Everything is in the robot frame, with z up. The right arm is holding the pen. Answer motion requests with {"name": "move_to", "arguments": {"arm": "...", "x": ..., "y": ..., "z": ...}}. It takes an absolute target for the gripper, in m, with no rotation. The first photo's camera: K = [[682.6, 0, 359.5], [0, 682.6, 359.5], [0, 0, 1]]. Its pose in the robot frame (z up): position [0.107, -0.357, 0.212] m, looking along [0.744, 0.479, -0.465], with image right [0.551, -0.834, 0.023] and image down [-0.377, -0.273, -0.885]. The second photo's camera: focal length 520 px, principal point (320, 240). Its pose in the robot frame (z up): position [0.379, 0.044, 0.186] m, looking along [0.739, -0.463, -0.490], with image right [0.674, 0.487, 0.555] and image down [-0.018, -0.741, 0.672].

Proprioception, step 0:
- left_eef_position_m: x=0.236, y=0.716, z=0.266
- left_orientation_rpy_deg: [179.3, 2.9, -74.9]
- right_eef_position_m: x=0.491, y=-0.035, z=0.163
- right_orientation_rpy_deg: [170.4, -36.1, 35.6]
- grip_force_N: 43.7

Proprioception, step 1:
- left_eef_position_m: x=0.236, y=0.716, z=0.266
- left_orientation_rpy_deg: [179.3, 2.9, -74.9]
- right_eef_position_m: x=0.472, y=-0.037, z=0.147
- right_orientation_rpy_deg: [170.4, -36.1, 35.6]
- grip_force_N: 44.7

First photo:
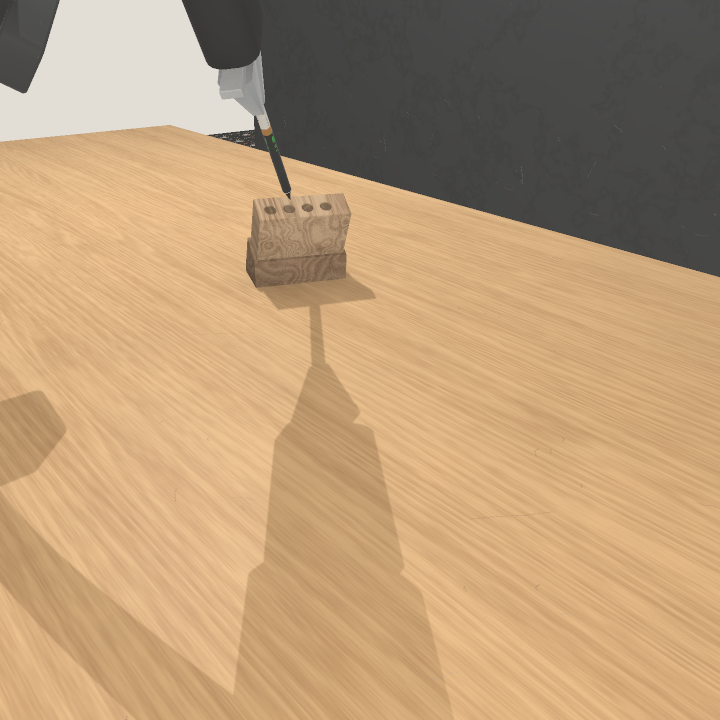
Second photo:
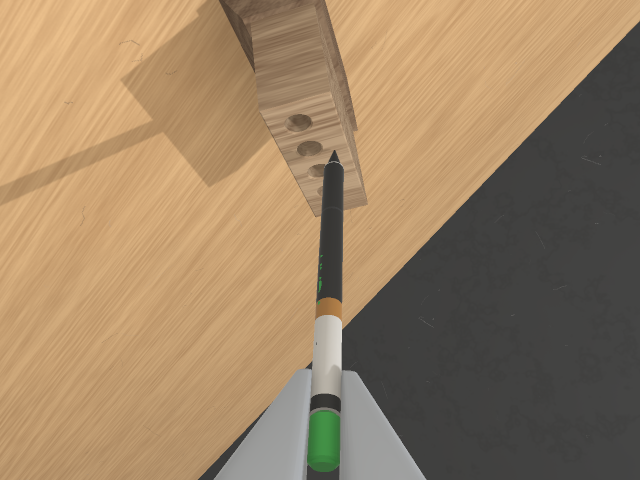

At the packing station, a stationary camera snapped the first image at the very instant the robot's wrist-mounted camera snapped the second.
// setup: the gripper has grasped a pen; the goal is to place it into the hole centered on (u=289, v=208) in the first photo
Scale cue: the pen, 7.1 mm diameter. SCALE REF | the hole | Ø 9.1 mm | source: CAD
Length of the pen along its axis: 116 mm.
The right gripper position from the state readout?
x=0.472, y=-0.037, z=0.147
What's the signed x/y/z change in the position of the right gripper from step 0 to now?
x=-0.019, y=-0.002, z=-0.016
